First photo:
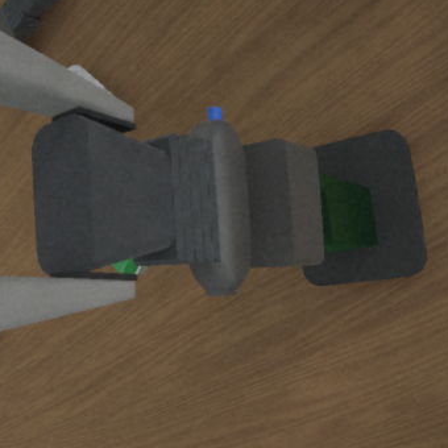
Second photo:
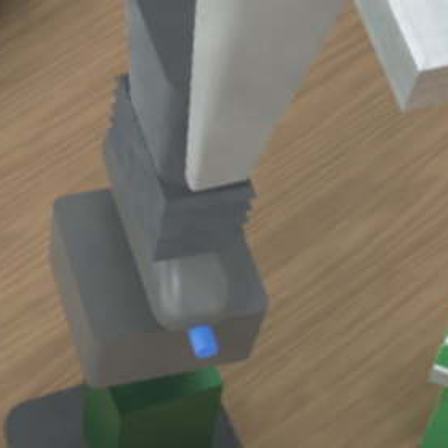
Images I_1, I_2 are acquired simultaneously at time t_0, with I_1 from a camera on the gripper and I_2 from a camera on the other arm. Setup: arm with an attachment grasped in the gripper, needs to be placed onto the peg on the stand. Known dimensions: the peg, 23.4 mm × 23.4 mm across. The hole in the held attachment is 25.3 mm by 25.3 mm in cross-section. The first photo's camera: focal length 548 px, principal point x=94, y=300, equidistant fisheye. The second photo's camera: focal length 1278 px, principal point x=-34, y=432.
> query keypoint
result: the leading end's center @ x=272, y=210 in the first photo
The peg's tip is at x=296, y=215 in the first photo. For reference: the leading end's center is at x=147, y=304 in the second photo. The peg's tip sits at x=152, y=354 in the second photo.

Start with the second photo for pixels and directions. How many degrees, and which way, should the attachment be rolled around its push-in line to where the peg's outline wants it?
5° counterclockwise.
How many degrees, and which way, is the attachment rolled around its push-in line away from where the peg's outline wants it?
5° clockwise.
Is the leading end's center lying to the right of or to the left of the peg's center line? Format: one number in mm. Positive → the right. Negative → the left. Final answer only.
-2
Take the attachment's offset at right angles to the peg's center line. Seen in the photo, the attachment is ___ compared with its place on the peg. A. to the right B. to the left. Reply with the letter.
B
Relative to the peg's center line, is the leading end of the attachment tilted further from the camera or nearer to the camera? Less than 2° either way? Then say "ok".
ok
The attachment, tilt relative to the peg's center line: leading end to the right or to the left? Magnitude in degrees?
Left, 4°
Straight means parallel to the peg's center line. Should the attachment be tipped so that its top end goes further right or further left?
left
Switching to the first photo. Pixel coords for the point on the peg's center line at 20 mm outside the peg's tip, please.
x=268, y=212
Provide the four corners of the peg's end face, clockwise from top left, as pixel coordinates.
x=262, y=187, x=322, y=174, x=333, y=245, x=271, y=254
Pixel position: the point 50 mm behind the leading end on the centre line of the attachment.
x=156, y=201
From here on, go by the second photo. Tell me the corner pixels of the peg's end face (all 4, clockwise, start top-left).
x=83, y=326, x=183, y=296, x=224, y=383, x=119, y=415
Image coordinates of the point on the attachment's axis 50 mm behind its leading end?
x=183, y=137
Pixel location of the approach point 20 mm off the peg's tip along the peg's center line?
x=157, y=304
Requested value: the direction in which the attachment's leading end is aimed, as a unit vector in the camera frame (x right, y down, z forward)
[0.01, 0.47, 0.88]
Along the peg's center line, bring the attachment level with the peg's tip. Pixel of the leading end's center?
x=143, y=358
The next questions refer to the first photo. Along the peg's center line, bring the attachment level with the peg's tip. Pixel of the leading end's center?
x=302, y=213
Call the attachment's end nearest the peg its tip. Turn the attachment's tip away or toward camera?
away
